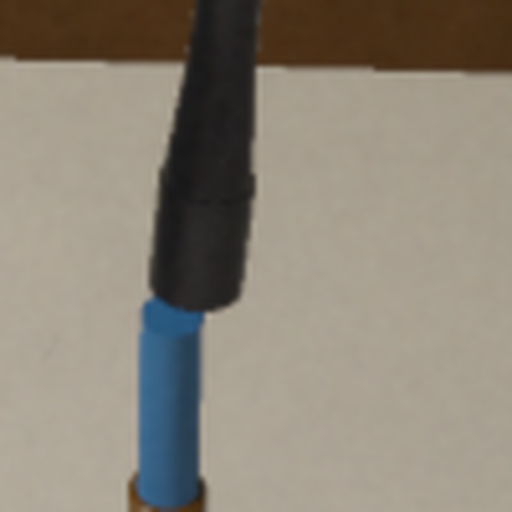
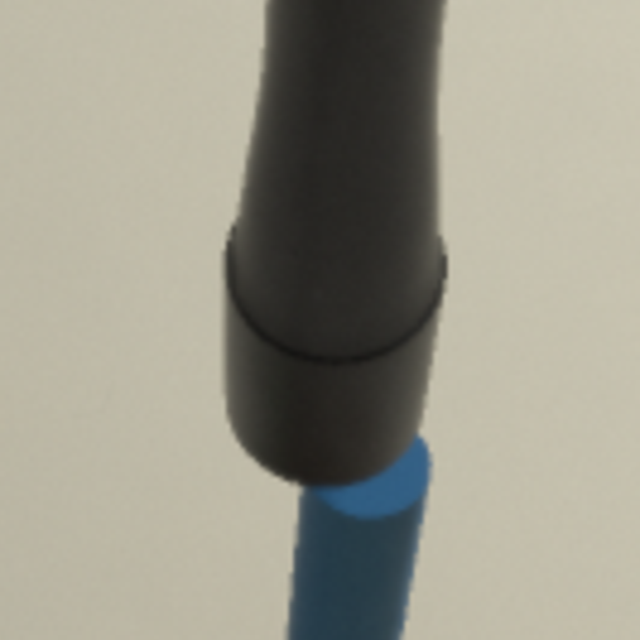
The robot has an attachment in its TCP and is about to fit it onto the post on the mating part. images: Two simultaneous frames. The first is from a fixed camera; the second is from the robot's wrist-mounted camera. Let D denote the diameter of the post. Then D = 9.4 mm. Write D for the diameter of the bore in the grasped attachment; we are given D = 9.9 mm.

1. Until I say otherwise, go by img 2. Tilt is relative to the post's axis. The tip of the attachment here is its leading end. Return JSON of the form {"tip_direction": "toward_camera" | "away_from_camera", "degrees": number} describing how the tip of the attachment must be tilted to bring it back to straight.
{"tip_direction": "toward_camera", "degrees": 10}
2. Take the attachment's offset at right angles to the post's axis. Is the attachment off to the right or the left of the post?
It's off to the left.
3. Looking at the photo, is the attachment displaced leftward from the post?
Yes
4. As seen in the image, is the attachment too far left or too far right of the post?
Too far left
